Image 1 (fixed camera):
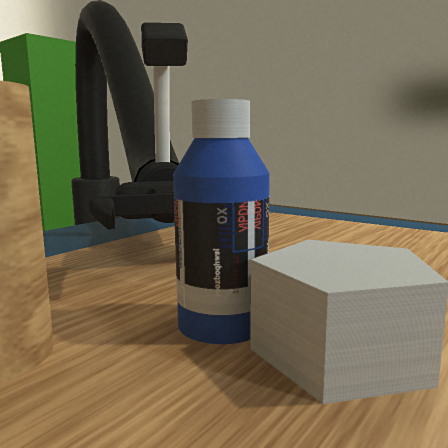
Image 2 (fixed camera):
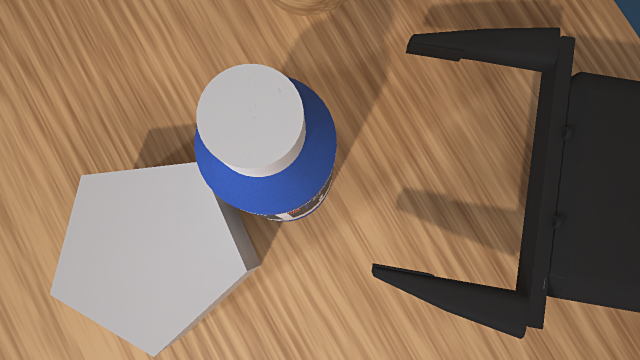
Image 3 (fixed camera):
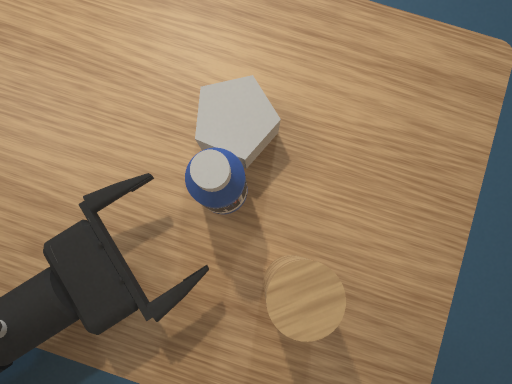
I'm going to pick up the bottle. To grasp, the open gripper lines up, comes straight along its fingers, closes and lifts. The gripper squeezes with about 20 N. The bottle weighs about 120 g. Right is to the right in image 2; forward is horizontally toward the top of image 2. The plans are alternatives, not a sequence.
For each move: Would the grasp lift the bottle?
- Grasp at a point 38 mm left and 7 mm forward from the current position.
Yes
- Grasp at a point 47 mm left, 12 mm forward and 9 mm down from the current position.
Yes
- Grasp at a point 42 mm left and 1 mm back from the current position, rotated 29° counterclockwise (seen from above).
Yes
